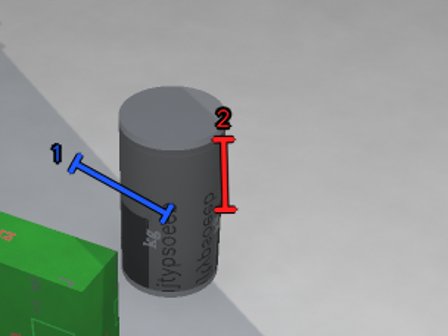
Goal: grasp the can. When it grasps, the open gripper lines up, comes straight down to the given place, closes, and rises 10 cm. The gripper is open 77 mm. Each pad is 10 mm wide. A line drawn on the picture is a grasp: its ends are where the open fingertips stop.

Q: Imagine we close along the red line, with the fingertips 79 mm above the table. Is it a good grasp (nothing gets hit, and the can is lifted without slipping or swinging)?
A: No.
